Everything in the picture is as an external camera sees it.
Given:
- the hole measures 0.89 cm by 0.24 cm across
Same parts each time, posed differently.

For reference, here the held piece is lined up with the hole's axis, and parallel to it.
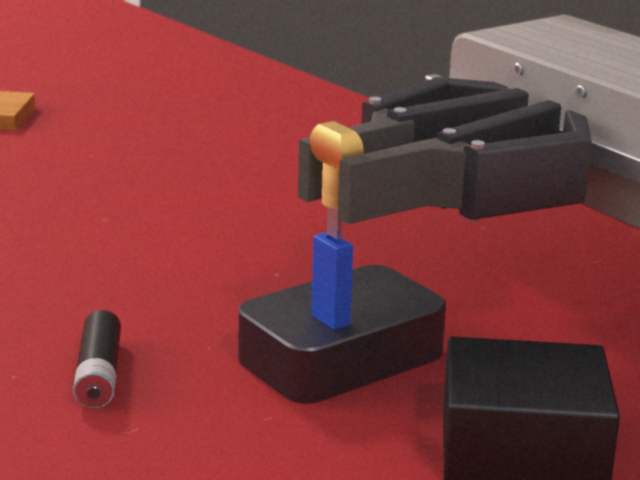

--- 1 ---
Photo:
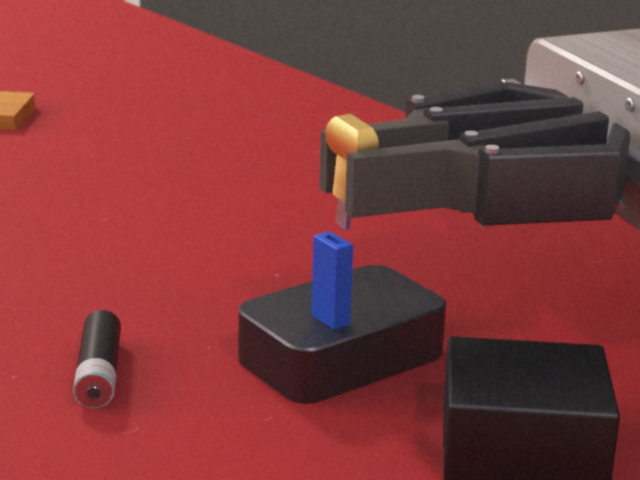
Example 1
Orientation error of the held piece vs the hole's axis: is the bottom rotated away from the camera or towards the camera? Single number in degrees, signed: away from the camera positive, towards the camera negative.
5
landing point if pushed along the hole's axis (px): (341, 235)
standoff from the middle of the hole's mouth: 3.7 mm

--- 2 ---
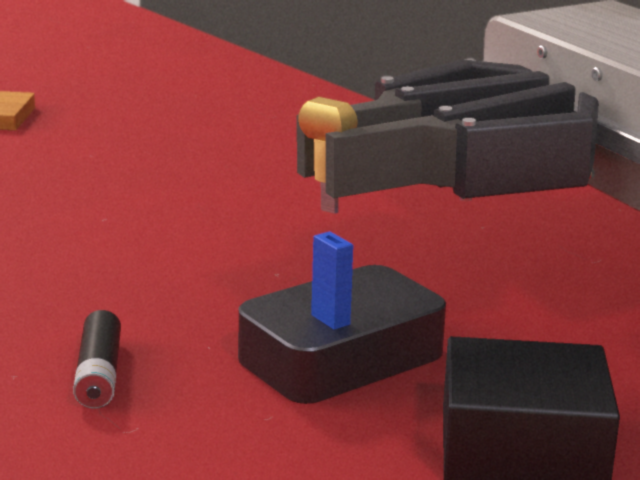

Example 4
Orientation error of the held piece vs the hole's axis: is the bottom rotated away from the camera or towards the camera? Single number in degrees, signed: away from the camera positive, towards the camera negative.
0
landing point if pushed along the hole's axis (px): (328, 235)
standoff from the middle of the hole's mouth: 9.3 mm

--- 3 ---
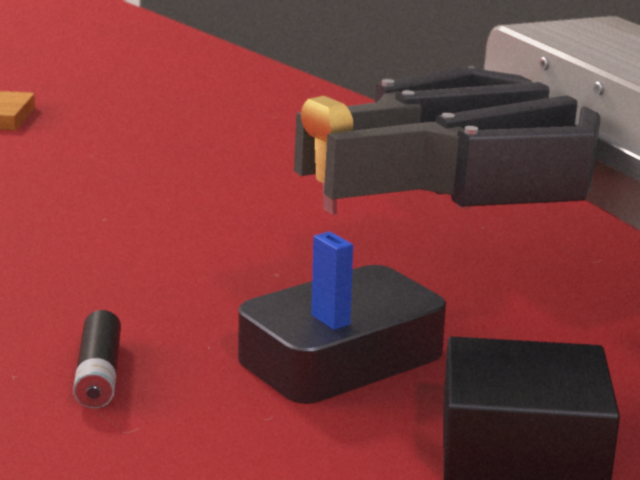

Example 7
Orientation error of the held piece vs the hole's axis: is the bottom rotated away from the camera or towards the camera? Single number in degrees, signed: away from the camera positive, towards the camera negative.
-1
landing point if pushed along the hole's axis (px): (329, 237)
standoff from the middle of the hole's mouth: 10.2 mm

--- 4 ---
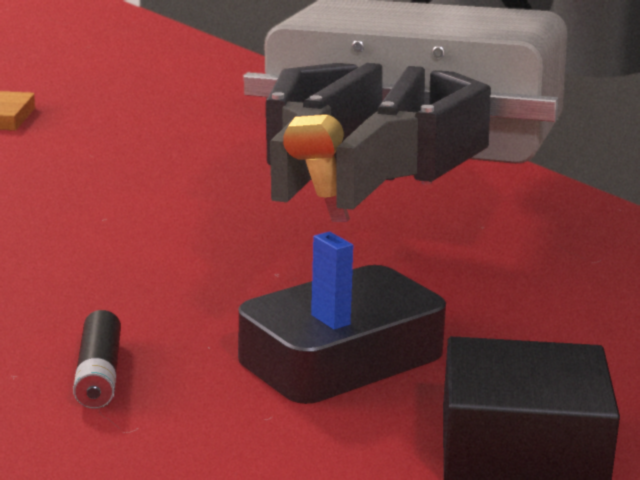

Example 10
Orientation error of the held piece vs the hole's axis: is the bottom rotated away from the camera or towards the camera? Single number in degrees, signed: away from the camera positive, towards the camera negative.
7
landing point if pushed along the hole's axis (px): (339, 242)
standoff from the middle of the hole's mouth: 8.3 mm

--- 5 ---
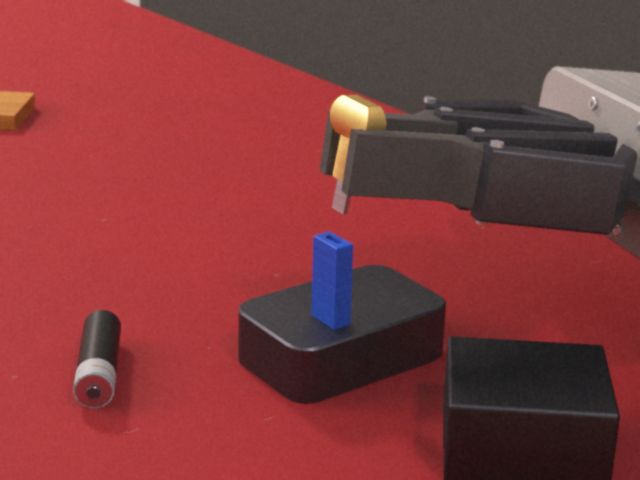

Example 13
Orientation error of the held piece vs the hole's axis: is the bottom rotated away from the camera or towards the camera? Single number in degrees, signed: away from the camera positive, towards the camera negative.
-2
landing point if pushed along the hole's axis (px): (337, 241)
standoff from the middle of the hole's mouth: 12.0 mm
